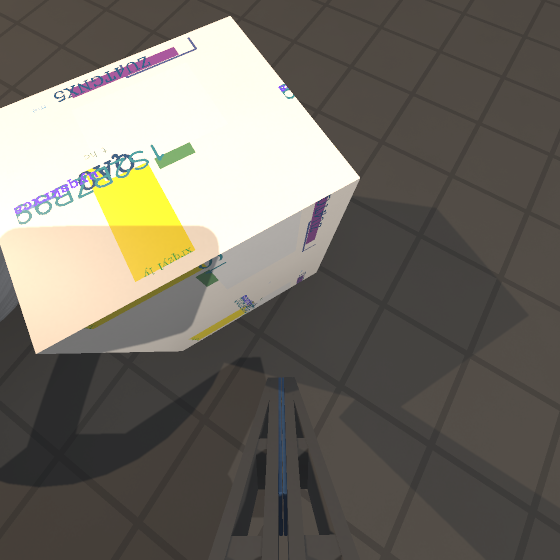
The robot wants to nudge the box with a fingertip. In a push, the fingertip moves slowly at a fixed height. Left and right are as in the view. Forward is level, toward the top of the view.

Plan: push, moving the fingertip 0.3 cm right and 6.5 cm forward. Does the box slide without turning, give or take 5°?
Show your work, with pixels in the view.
The push goes from [281, 393] to [286, 233].
In the view, it goes mostly up.
The center of mass is at [200, 224]. Projected to the push's height, it's at [207, 235].
The push's line passes right of the center of mass.
Pushing up, right of the center of mass, turns it counterclockwise.
Answer: No
